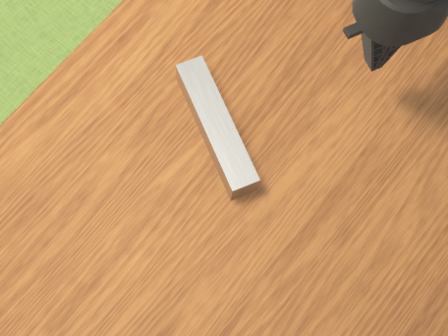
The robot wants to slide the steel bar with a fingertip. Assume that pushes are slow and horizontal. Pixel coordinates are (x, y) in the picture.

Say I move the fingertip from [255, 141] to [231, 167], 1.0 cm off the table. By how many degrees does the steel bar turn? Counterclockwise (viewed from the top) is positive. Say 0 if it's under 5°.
-19
